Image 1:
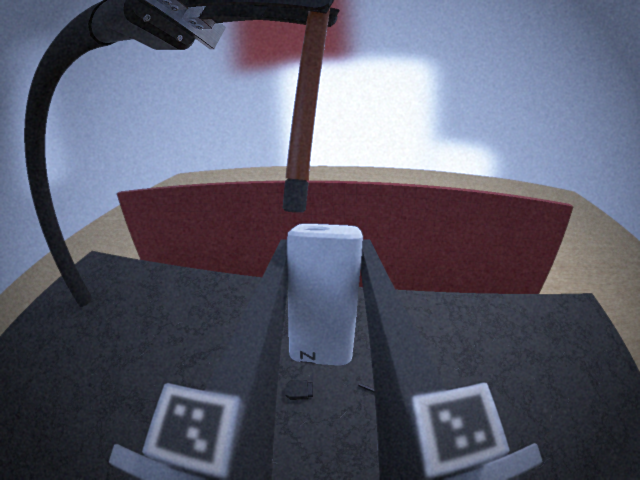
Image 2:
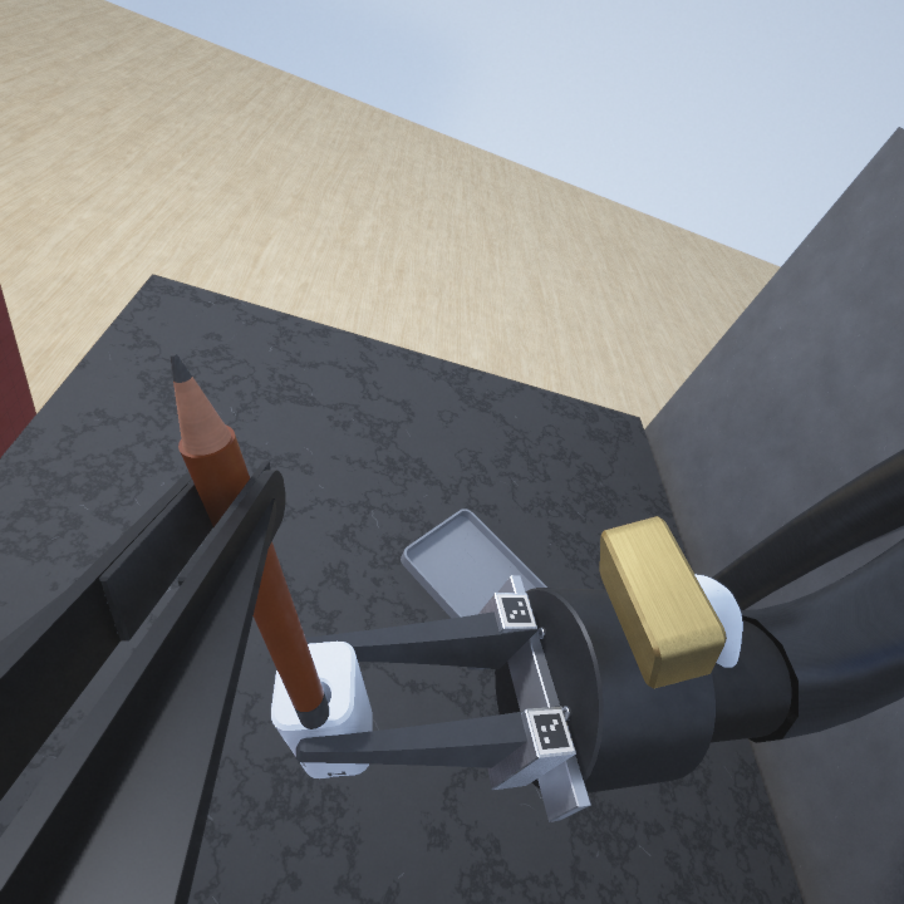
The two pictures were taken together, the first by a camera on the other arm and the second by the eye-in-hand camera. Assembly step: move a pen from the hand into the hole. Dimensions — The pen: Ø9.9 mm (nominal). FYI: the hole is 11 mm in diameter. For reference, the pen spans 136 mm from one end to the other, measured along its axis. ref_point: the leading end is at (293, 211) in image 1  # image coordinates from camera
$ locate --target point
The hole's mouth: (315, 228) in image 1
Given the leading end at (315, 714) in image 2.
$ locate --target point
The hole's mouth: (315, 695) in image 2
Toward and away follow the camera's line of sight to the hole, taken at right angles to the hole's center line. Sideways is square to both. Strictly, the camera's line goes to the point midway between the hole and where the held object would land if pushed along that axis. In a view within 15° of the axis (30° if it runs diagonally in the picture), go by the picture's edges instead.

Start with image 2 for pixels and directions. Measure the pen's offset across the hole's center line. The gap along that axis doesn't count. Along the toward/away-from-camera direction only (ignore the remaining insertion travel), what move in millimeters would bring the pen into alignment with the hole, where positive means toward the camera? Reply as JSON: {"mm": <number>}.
{"mm": -8.8}
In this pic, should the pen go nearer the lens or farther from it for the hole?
Farther
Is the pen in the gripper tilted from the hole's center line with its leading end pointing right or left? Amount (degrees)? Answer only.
left, 2°
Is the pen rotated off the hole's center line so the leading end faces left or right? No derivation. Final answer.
left
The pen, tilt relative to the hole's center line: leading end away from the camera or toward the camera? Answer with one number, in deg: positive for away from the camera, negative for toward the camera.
-3
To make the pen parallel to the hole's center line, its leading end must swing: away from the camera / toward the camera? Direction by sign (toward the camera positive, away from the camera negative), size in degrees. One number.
-3
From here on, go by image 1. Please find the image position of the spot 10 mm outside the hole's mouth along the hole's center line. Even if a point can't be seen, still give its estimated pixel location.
(315, 204)
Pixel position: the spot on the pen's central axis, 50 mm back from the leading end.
(306, 97)
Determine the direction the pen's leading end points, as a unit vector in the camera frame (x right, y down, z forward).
[-0.10, 0.97, 0.21]
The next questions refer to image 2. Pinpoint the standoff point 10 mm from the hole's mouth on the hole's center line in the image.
(309, 684)
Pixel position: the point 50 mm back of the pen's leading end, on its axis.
(283, 634)
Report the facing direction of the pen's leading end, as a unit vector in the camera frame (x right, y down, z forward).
[0.00, 0.75, 0.66]
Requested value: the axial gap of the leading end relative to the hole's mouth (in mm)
7.0 mm
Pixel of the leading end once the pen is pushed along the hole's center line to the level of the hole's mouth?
(318, 722)
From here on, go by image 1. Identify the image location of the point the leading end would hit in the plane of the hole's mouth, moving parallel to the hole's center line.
(293, 227)
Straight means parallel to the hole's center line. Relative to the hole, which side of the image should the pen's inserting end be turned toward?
Right
